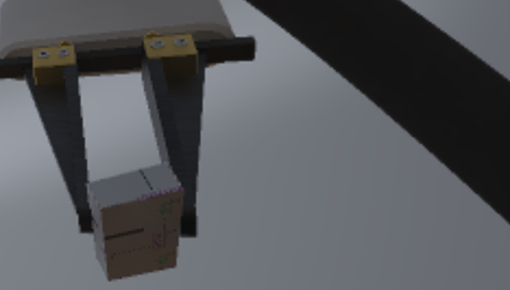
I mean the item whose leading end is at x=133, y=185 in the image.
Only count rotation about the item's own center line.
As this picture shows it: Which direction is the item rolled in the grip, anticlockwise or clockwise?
Anticlockwise

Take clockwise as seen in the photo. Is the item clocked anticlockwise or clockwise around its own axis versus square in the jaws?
Anticlockwise

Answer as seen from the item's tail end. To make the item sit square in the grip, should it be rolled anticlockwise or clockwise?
Anticlockwise
